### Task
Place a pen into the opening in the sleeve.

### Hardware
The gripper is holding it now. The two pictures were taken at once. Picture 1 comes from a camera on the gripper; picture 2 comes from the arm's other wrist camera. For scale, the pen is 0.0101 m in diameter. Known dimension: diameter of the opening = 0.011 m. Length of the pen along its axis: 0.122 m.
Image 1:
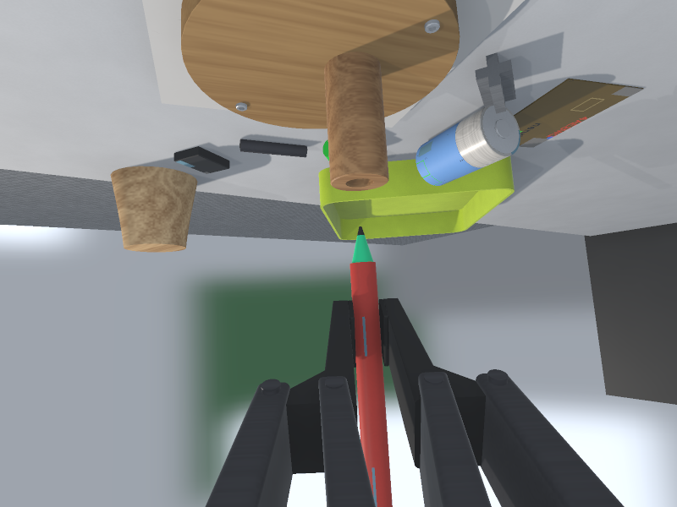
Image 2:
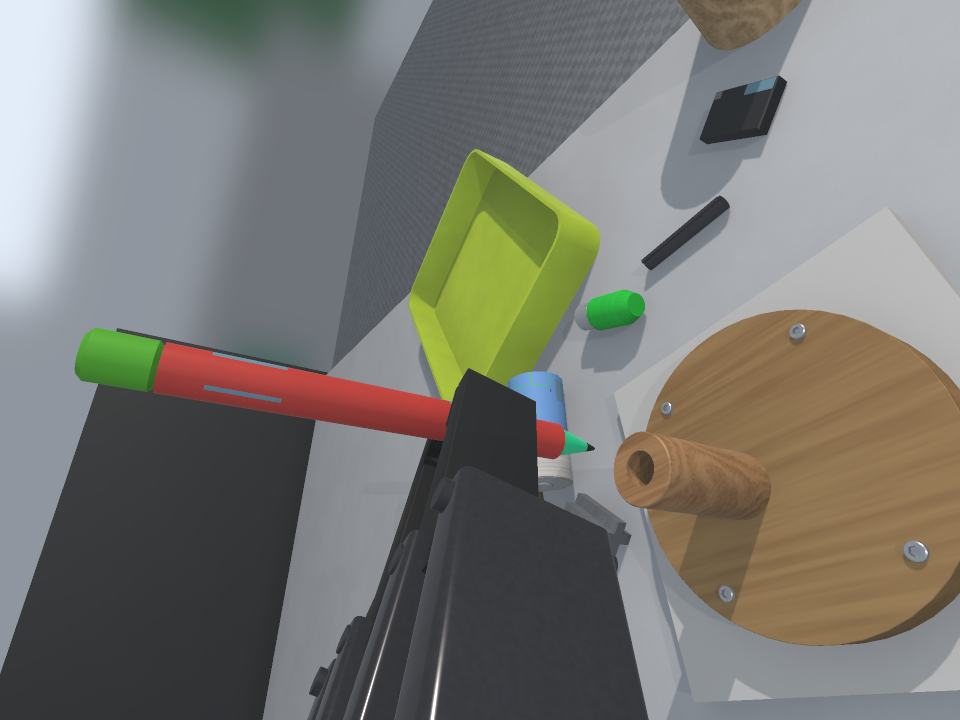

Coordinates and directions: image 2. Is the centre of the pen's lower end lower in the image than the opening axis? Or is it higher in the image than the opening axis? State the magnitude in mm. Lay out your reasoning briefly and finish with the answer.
Leading end at (593, 448), opening at (639, 468)
Gap along the axis ≈ 16.3 mm
Pushed straight in, it lands at (633, 456)
Its miss has a component of 11.3 px toward the top of the picture
Scale that way ≈ 3.33 px/mm
Offset = 11.3 / 3.33 = 3.4 mm
Answer: higher, 3.4 mm

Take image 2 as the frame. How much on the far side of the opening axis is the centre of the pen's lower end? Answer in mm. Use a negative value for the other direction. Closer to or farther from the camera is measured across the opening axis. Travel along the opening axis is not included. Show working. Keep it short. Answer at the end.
Image 2: leading end at (593, 448), opening at (639, 468)
Image 1: leading end at (360, 226), opening at (359, 183)
Let g be the gap along the axis, d the offset away from image 2's camera, and s the offset downward in image 2
s ≈ -3.4 mm
In image 2 it looks 13.4 mm out along the axis: 0.69 g + 0.72 d + 0.01 s = 13.4
In image 1 it looks 16.9 mm out along the axis: 0.96 g + 0.23 d - 0.18 s = 16.9
Solving: g = 16.2 mm, d = 3.1 mm
Answer: 3.1

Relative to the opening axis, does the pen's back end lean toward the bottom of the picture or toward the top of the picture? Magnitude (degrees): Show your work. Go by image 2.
Leading end at (593, 448)
50 mm back along its center line: (439, 419)
If it were straight, that would be at (439, 419)
The difference has a component of 0.0 px toward the top of the picture
At about 4.08 px/mm, that's 0.0 / 4.08 = 0.0 mm
Its back end leans asin(0.0 / 50) = 0° that way
Answer: 0°

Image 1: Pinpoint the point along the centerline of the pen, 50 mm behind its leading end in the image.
(368, 356)

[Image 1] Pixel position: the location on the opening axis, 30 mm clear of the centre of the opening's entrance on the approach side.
(364, 259)

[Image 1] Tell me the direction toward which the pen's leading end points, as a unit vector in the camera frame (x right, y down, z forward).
[-0.06, -0.99, 0.12]

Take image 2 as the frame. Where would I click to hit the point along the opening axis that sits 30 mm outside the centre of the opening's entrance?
(561, 455)

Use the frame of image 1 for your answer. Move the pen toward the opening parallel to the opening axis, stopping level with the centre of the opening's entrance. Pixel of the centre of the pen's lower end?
(357, 186)
